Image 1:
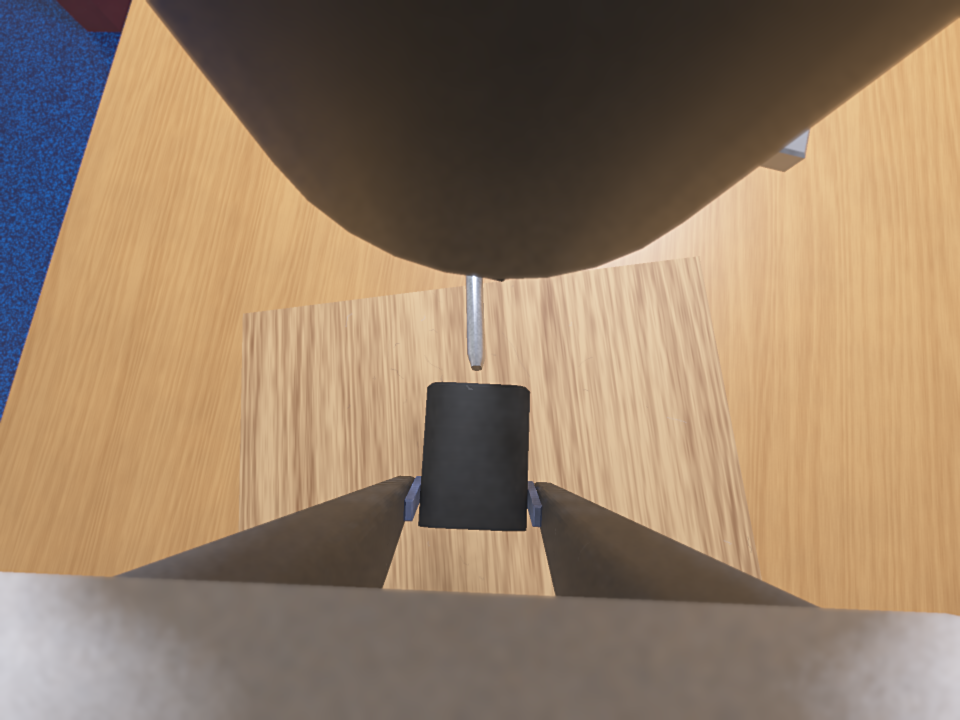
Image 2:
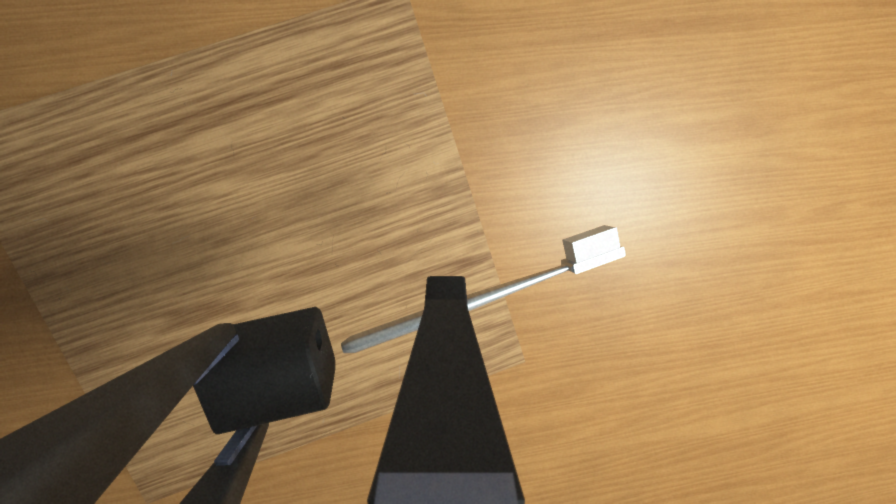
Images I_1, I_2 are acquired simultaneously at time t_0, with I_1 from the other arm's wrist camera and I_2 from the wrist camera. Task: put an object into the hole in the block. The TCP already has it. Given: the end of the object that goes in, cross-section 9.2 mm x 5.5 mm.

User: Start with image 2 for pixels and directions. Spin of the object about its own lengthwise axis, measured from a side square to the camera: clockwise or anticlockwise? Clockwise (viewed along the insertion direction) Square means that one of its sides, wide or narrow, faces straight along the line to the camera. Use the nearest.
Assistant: Anticlockwise

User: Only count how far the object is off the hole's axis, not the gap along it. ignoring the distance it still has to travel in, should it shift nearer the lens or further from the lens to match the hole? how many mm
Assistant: nearer the lens, 3.2 mm

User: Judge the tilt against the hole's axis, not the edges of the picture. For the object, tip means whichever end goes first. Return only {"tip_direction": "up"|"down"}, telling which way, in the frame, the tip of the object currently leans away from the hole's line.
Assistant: {"tip_direction": "down"}

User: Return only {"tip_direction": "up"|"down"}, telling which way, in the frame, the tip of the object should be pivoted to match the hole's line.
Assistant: {"tip_direction": "up"}

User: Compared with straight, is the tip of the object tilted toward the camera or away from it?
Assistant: The tip is tilted 5° toward the camera.

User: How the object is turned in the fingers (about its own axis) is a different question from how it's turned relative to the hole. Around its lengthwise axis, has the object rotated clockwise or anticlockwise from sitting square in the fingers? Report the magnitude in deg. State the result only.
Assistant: Clockwise, 12°
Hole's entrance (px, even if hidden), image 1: (456, 390)
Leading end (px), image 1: (476, 368)
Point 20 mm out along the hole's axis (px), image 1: (459, 329)
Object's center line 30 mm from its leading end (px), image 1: (474, 283)
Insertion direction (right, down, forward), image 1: [-0.04, 0.97, -0.22]
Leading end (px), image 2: (342, 348)
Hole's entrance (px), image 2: (318, 339)
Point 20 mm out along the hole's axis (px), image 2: (370, 328)
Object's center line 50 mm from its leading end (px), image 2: (461, 305)
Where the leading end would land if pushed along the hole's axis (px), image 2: (323, 352)
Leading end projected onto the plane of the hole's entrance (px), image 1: (475, 391)

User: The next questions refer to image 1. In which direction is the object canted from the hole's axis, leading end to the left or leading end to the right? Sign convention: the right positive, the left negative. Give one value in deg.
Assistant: 4

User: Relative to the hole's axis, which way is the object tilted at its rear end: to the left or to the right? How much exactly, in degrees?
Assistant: Left, 4°
